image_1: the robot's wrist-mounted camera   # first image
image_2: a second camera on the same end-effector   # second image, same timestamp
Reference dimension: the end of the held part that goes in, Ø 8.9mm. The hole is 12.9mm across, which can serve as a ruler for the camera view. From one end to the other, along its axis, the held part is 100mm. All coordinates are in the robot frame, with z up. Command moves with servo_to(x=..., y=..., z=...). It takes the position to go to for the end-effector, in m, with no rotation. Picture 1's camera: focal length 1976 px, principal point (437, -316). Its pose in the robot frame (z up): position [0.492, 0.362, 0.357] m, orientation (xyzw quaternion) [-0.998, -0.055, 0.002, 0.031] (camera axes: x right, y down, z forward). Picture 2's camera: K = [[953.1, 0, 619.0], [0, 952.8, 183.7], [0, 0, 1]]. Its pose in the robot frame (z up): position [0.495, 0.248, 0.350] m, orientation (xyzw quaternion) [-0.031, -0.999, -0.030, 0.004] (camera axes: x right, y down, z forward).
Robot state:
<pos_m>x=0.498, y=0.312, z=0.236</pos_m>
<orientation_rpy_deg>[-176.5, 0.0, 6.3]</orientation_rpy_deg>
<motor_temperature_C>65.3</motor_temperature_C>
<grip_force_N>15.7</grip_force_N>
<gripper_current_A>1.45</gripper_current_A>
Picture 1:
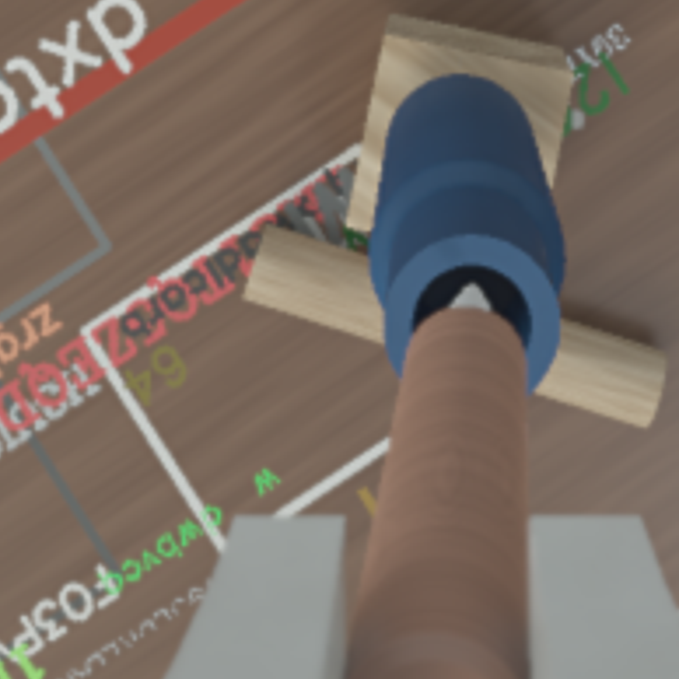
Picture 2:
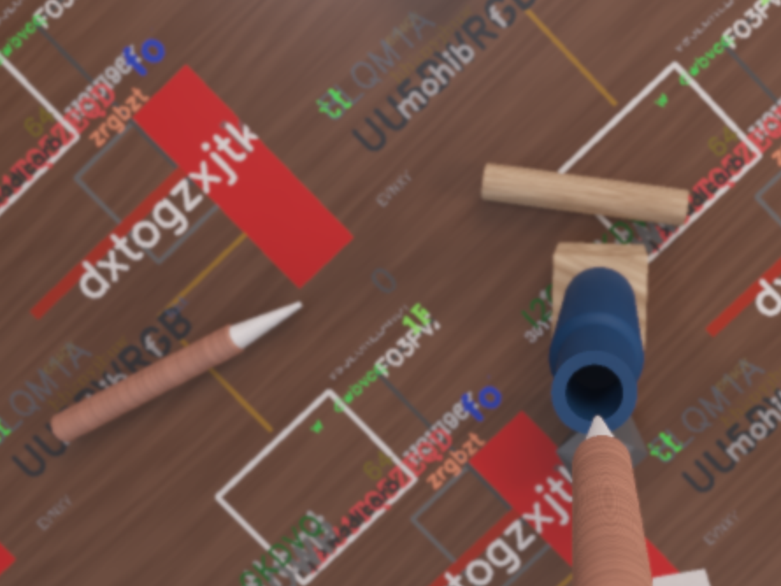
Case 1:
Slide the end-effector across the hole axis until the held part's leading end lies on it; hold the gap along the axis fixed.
servo_to(x=0.499, y=0.307, z=0.236)
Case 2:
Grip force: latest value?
15.7 N
